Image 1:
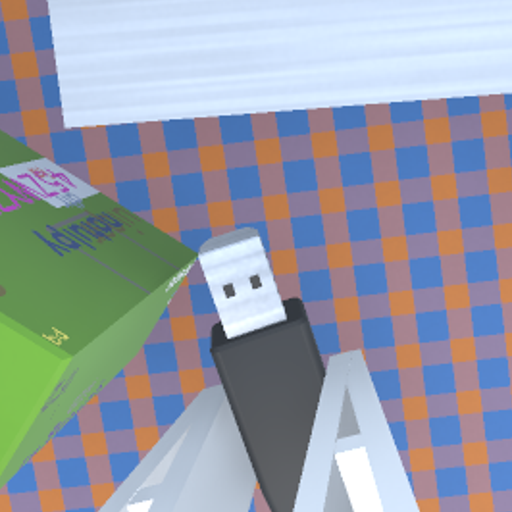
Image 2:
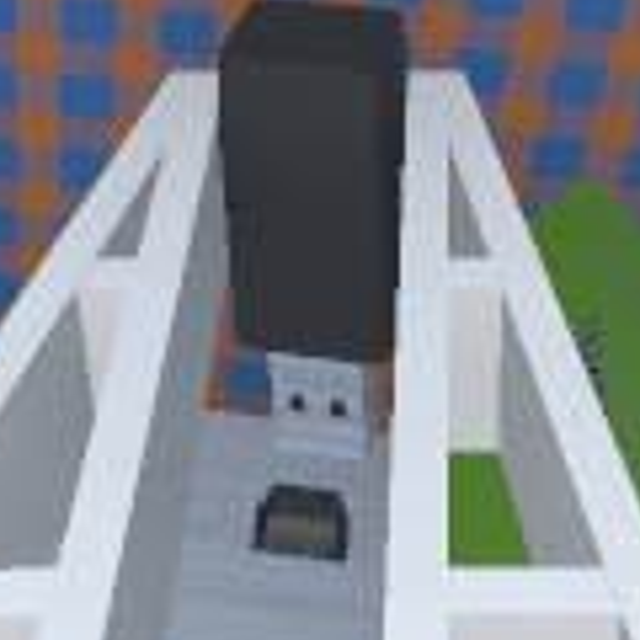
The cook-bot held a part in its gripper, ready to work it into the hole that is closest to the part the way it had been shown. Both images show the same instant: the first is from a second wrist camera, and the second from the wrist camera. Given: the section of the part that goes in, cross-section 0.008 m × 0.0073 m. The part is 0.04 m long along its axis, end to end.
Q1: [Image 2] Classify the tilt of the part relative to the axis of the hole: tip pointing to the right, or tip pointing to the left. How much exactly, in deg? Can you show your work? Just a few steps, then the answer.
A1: Tip at (331, 428)
30 mm back along its center line: (317, 141)
If it were straight, that would be at (388, 175)
The difference has a component of 77.4 px to the left
At about 12.82 px/mm, that's 77.4 / 12.82 = 6.0 mm
Its back end leans asin(6.0 / 30) = 12° that way, so its tip points to the right
So: Right, 12°
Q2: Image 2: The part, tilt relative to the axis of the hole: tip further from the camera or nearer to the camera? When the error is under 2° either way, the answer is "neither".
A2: Nearer
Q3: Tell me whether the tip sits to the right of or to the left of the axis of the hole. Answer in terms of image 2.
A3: Right
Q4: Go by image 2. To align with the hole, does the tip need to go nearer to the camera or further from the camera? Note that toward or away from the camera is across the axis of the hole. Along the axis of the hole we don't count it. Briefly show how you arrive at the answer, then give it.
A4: Image 2: tip at (331, 428), hole at (302, 521)
Image 1: tip at (227, 238), hole at (222, 111)
Let g be the gap along the axis, d the offset away from image 2's camera, and s the offset to the right in image 2
s ≈ 0.7 mm
In image 2 it looks 8.3 mm out along the axis: 0.62 g + 0.78 d = 8.3
In image 1 it looks 16.5 mm out along the axis: 1.0 g - 0.02 d = 16.5
Solving: g = 16.5 mm, d = -2.4 mm
So: Further
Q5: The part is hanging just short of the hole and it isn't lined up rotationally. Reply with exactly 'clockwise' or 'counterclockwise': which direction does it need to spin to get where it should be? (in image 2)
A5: counterclockwise
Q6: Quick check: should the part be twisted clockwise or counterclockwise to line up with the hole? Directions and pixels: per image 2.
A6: counterclockwise
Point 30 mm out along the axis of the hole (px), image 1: (246, 333)
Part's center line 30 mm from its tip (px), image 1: (297, 437)
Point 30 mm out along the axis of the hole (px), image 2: (351, 300)
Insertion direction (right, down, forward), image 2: [-0.20, 0.75, 0.63]
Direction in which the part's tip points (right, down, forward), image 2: [-0.01, 0.84, 0.55]
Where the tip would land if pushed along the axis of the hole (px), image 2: (306, 542)
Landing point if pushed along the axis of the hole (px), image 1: (214, 112)
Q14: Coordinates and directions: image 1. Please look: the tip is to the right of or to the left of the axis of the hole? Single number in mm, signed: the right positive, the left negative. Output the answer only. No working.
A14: -1.0
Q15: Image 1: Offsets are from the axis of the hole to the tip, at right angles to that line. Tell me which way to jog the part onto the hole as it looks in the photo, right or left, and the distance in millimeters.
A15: Right, 1.0 millimeters
